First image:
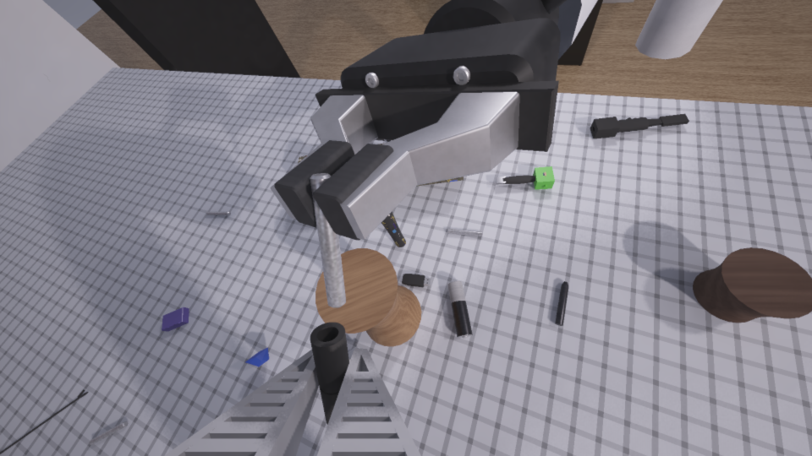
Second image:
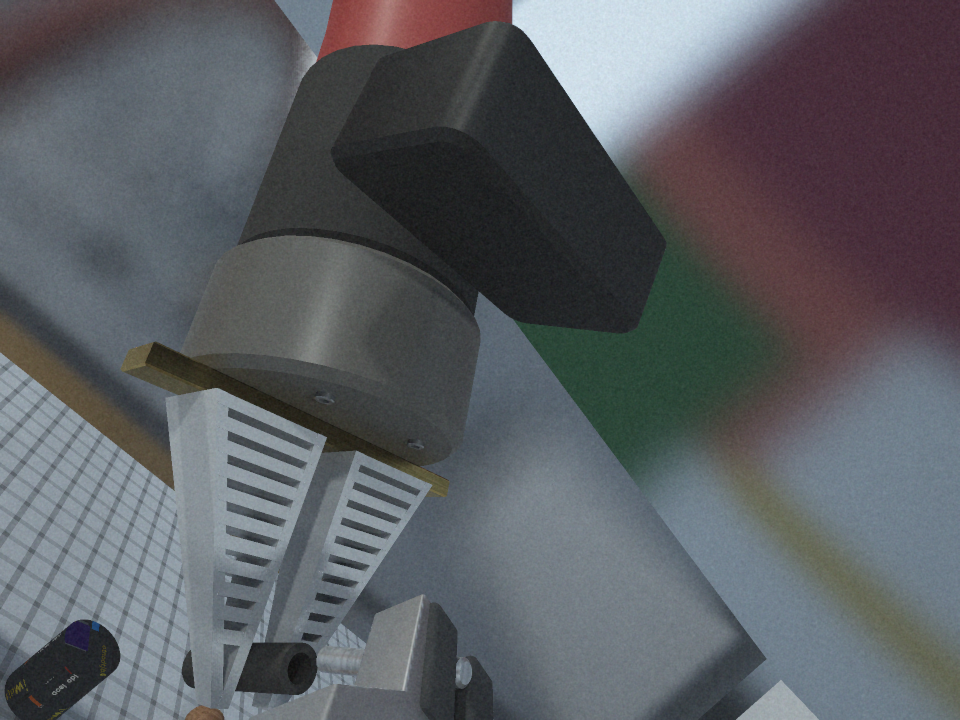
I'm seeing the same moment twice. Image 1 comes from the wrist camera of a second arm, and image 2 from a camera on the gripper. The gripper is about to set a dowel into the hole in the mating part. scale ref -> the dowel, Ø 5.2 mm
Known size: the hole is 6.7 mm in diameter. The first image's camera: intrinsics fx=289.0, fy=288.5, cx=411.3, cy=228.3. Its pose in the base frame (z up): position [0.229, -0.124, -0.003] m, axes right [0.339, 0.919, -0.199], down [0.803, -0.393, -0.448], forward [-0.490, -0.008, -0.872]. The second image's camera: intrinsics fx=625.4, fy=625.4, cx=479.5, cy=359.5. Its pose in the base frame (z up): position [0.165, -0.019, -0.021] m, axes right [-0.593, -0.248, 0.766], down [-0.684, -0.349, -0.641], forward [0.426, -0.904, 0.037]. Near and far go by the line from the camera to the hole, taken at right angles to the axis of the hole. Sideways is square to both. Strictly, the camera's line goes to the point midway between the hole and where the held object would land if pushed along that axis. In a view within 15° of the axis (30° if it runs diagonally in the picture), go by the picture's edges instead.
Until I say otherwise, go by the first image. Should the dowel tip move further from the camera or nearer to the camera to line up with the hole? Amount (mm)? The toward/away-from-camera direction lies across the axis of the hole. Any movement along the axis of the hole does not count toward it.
Further, 3.2 mm

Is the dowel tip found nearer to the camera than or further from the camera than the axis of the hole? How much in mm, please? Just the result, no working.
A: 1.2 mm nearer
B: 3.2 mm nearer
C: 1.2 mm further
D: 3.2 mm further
B

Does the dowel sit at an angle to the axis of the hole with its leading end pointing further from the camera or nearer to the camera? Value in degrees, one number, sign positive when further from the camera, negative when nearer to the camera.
-3

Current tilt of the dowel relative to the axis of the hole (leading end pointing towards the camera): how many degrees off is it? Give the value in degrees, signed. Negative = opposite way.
3

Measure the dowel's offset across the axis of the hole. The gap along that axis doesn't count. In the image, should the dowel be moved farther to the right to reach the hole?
No
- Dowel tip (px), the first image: (337, 304)
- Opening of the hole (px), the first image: (327, 333)
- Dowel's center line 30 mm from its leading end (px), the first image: (324, 204)
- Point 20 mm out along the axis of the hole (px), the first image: (319, 280)
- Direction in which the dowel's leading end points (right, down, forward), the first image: [0.02, 0.94, 0.35]
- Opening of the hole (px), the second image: (299, 668)
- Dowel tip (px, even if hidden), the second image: (323, 658)
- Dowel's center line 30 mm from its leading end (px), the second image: (433, 669)
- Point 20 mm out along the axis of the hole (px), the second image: (362, 670)
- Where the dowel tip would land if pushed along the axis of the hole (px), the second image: (284, 658)
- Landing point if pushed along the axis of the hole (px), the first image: (341, 337)

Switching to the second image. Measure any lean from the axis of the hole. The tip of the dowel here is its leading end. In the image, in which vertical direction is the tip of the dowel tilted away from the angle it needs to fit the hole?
Up

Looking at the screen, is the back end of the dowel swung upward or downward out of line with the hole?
downward
